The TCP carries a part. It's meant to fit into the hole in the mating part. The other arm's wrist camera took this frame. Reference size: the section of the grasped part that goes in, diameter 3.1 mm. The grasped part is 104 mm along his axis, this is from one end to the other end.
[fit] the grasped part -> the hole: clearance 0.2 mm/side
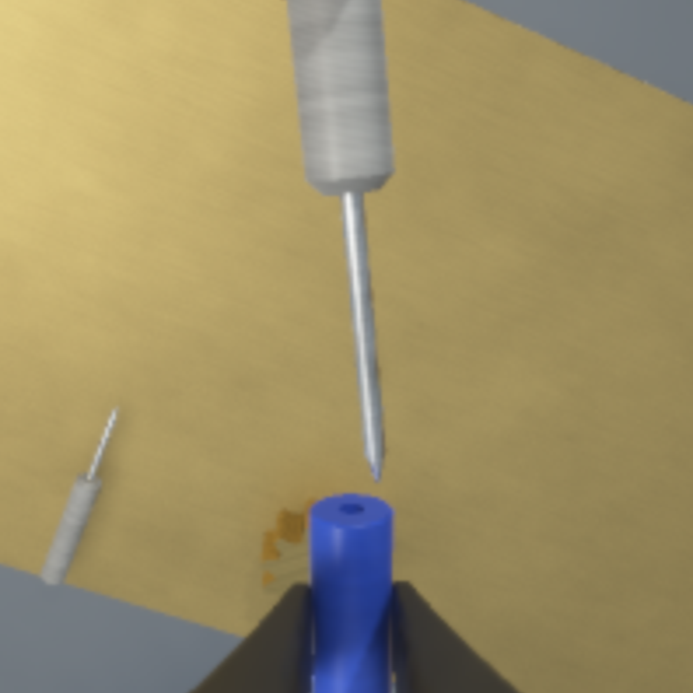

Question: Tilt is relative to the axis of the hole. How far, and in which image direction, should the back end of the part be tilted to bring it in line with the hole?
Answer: 5° to the right
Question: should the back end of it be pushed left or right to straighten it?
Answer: right
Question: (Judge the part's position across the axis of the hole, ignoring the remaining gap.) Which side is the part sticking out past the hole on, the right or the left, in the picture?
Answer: right
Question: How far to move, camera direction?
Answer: 4.4 mm toward the camera.
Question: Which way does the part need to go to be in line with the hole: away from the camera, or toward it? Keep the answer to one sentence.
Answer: It needs to go toward the camera.
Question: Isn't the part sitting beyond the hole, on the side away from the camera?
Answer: Yes
